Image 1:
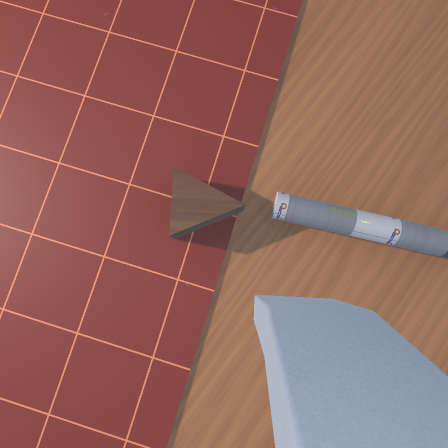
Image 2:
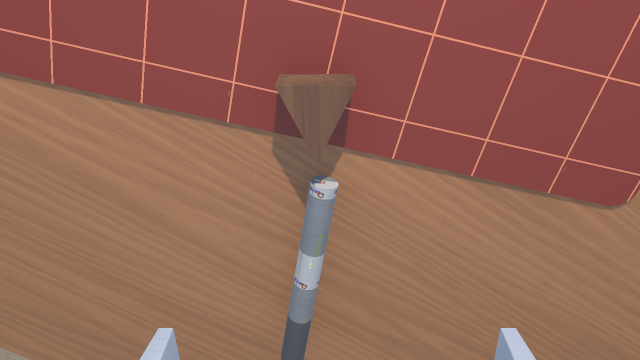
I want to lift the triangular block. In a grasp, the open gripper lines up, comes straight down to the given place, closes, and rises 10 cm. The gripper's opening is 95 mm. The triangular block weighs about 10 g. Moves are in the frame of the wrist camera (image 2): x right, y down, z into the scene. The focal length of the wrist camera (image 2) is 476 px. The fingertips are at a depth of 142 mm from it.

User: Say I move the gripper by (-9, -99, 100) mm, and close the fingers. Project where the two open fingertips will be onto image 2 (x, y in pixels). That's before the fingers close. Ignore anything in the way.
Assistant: (217, 83) and (404, 80)

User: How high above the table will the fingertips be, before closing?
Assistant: 9 mm

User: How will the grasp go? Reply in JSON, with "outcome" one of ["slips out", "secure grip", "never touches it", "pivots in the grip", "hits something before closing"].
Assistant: {"outcome": "secure grip"}
